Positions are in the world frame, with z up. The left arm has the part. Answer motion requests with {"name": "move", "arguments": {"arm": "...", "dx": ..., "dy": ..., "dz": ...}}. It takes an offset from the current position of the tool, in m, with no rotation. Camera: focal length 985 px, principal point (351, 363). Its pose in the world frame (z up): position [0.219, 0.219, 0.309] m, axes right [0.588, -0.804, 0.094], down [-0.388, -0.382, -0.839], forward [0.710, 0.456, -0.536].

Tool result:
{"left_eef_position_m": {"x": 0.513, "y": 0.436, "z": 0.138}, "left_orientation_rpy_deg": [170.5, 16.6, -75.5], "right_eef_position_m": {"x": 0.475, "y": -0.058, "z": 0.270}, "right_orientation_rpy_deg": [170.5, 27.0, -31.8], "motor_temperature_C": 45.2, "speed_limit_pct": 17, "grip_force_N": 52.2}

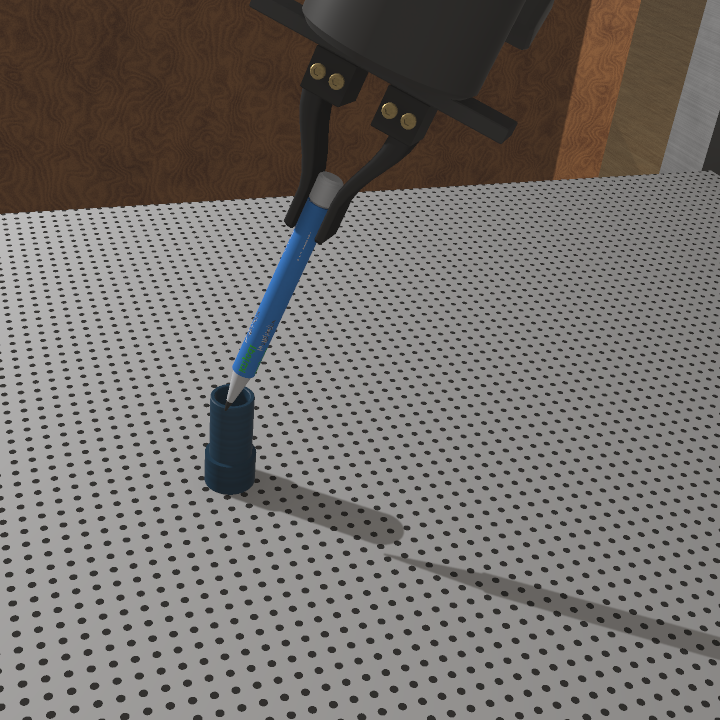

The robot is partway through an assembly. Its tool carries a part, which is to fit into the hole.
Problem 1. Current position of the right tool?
{"x": 0.475, "y": -0.058, "z": 0.270}

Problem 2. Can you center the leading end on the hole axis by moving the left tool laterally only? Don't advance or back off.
{"name": "move", "arguments": {"arm": "left", "dx": 0.013, "dy": 0.007, "dz": 0.000}}

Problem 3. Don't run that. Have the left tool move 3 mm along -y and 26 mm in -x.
{"name": "move", "arguments": {"arm": "left", "dx": -0.026, "dy": -0.003, "dz": 0.000}}
